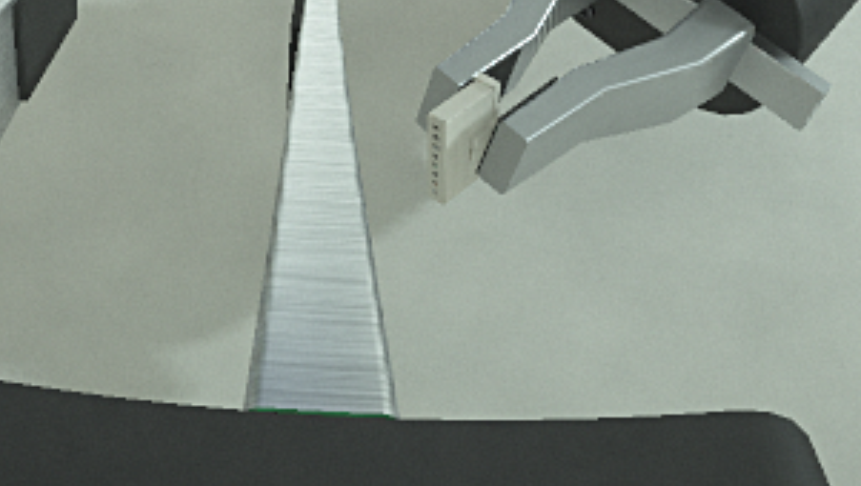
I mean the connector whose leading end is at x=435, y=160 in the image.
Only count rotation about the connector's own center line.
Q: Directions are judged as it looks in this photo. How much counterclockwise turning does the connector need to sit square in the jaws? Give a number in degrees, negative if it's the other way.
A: -15

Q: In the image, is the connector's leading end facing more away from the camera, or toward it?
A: toward
